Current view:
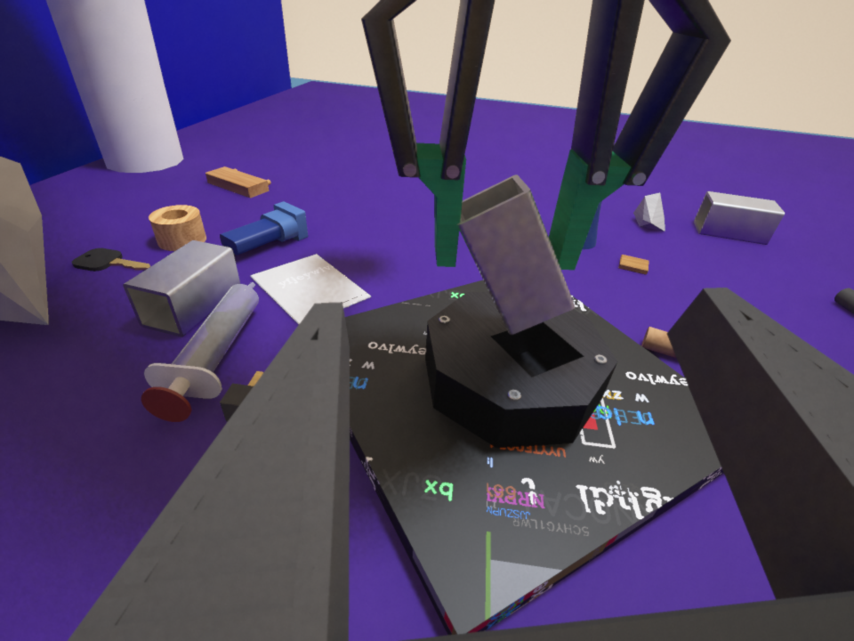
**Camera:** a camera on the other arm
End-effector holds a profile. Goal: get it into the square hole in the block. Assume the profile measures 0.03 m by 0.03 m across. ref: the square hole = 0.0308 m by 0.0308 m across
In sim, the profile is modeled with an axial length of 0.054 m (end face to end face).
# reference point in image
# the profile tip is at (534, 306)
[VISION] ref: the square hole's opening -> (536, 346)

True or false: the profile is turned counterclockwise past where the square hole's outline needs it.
False
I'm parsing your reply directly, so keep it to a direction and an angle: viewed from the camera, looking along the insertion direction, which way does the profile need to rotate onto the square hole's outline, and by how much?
counterclockwise 27°
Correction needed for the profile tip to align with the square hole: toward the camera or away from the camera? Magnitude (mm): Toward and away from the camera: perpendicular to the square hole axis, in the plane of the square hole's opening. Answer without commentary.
6 mm toward
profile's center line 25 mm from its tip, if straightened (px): (546, 257)
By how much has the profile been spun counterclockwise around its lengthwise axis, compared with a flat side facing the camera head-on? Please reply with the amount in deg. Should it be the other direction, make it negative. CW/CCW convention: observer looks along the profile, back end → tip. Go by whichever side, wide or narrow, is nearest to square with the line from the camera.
1
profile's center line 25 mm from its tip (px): (514, 259)
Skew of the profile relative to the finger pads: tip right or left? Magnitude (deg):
29° right
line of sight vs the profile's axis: 60°
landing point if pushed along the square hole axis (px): (527, 335)
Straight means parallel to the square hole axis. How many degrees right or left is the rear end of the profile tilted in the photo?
30° left.
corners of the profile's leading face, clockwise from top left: (499, 304), (557, 279), (576, 307), (509, 335)
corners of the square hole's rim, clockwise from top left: (490, 336), (540, 319), (584, 356), (531, 377)
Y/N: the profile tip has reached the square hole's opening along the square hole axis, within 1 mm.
no
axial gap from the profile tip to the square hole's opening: 17 mm
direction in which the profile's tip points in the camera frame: [0.45, 0.78, 0.44]
